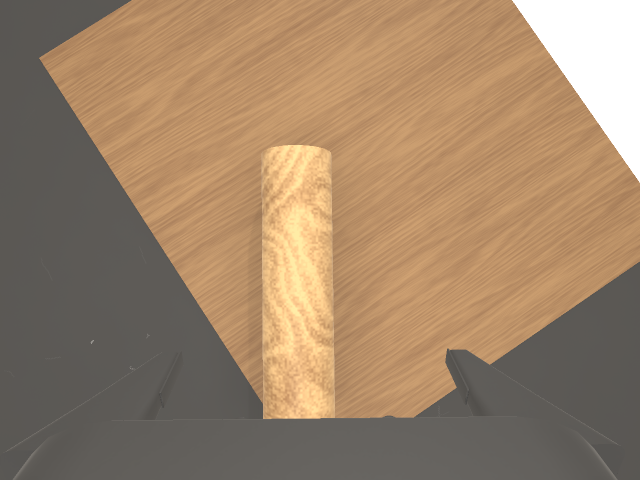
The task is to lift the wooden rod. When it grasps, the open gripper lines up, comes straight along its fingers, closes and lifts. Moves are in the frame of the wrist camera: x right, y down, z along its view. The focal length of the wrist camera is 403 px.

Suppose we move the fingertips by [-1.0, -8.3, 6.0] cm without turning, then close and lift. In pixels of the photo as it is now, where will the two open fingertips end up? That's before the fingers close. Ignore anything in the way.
[203, 162] and [391, 162]

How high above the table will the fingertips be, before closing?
4.5 cm

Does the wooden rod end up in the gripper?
No

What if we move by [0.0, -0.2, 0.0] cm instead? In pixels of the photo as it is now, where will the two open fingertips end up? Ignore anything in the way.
[183, 351] and [447, 349]

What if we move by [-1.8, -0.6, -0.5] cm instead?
[125, 345] and [398, 343]
